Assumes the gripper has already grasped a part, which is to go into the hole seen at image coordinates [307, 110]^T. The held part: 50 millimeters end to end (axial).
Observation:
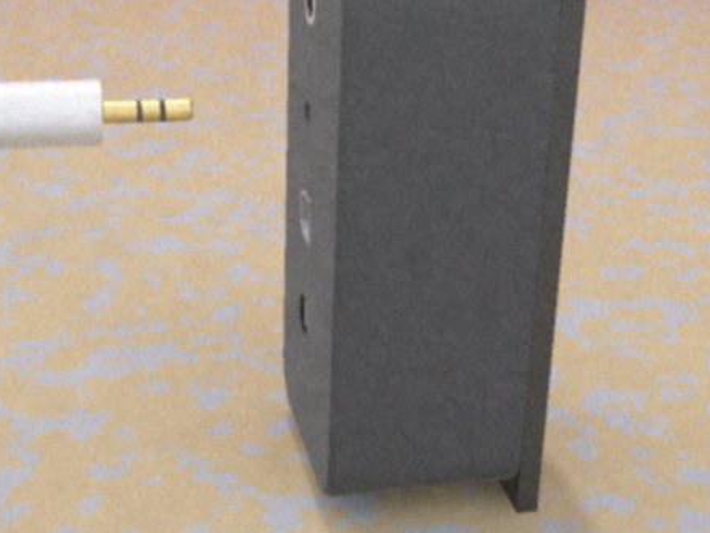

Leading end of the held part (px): (192, 109)
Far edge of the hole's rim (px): (305, 110)
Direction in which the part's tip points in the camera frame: [0.96, -0.05, 0.28]
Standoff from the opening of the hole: 30.1 mm
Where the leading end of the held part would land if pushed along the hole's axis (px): (381, 103)
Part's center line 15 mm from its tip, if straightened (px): (93, 112)
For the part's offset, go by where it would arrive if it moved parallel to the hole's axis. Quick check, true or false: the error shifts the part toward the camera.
True
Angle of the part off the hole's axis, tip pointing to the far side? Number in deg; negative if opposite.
0
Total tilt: 0°
